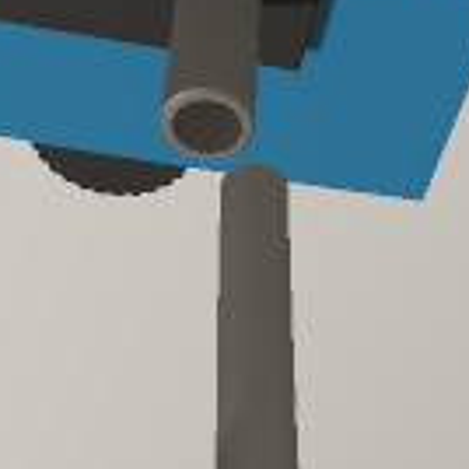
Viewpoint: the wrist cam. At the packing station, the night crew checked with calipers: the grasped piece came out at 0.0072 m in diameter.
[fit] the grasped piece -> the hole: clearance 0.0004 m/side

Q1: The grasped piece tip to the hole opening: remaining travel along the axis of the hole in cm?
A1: 0.69 cm
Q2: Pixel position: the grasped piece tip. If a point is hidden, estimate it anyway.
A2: [254, 187]
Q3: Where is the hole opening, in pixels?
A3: [206, 127]
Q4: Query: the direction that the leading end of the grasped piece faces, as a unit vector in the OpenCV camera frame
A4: [-0.09, -0.67, 0.74]
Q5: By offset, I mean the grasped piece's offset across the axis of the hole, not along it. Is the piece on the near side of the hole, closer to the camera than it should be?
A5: No
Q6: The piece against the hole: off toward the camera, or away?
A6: away
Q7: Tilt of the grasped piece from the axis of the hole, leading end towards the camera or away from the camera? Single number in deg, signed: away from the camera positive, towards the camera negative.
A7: -3
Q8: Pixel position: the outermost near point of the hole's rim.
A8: [208, 100]
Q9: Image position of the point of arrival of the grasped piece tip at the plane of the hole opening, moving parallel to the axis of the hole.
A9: [255, 142]
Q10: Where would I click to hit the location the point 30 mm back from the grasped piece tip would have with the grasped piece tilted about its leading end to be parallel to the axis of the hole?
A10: [249, 428]
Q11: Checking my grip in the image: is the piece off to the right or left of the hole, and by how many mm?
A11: Right, 5.5 mm
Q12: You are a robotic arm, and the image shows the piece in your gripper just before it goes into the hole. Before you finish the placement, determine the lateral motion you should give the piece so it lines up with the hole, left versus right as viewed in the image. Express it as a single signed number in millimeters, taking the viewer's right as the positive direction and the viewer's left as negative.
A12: -5.5 mm
